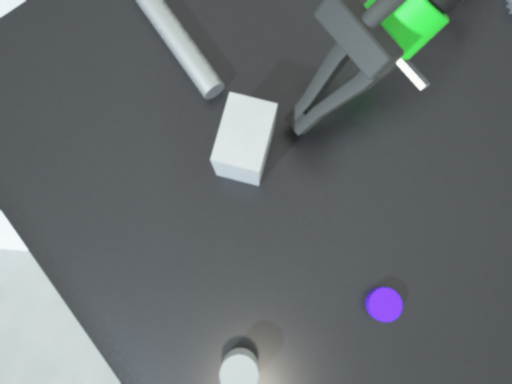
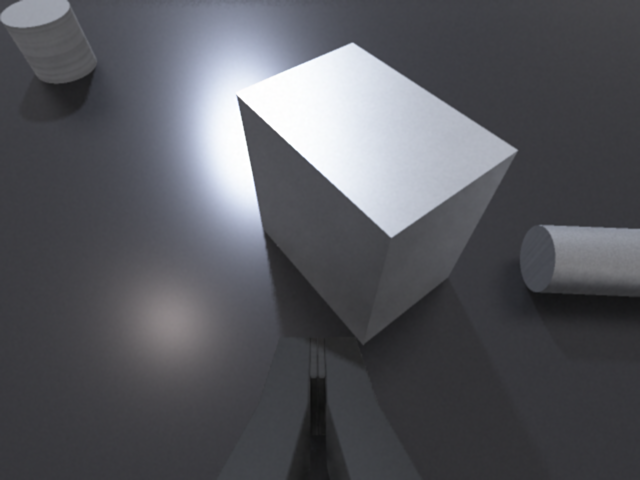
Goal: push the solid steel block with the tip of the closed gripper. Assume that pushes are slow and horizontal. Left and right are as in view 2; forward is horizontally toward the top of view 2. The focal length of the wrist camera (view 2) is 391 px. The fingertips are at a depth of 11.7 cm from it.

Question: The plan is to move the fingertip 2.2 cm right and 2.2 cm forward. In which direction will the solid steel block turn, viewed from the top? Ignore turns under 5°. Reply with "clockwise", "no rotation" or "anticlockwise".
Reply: anticlockwise

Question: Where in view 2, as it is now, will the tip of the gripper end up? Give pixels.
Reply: (384, 297)
